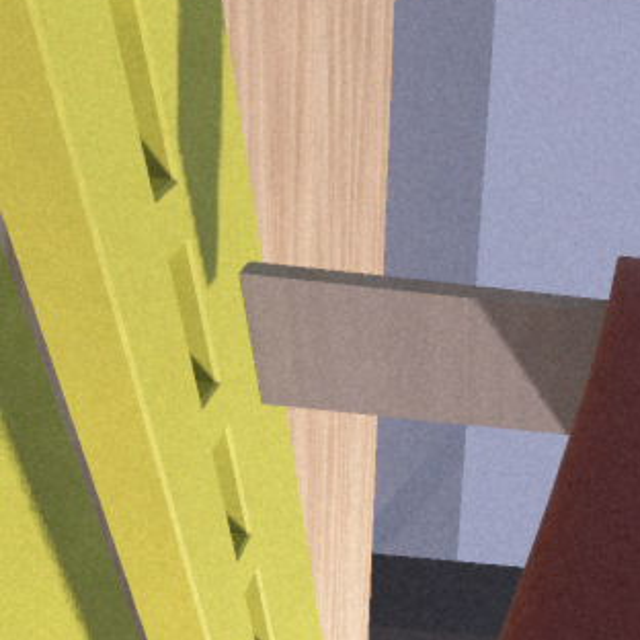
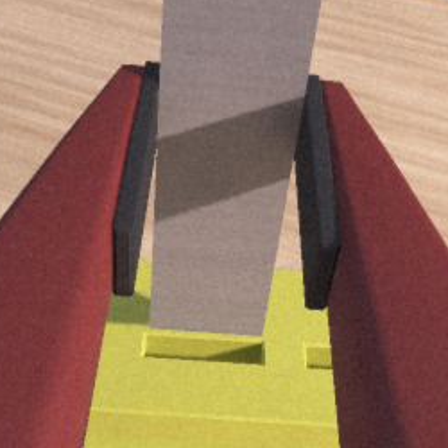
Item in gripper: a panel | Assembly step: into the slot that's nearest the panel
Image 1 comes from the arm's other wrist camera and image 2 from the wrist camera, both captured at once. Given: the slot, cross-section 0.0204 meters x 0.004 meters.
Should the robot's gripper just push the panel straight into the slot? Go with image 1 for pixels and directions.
Yes. It's lined up and straight, so push it straight in.
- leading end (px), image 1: (254, 335)
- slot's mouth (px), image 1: (196, 326)
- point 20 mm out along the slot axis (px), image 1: (372, 344)
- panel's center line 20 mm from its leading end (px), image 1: (429, 353)
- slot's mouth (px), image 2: (203, 348)
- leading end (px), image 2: (206, 326)
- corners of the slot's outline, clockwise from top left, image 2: (146, 333), (262, 341), (262, 362), (143, 354)
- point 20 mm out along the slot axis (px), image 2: (211, 272)
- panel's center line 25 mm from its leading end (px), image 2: (217, 223)
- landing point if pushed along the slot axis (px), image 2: (203, 350)
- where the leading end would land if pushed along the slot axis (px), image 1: (194, 329)
